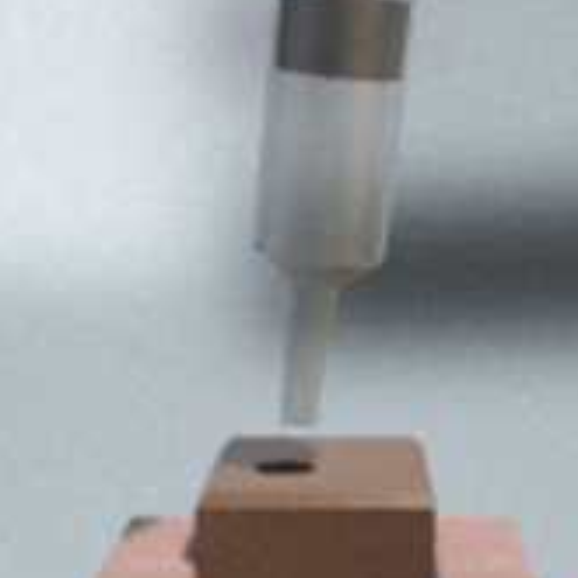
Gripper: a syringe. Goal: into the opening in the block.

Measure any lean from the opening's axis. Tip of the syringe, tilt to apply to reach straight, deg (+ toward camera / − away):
7°

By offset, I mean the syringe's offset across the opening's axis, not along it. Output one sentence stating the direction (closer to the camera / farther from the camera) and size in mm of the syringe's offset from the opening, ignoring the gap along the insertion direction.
The syringe is 2.7 mm farther from the camera.

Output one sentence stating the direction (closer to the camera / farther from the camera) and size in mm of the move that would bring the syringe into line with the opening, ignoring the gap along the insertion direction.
Move it 2.7 mm closer to the camera.

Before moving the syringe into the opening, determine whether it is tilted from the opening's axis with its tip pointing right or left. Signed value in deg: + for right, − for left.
-6

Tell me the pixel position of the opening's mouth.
(284, 468)

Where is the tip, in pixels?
(297, 421)

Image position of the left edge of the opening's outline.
(253, 468)

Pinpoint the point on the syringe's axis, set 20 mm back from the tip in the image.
(321, 213)

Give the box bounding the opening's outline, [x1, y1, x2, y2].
[253, 461, 316, 475]

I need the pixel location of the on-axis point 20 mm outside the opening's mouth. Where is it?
(284, 257)

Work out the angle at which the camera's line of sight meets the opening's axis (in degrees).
77

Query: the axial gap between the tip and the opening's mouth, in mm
4.1
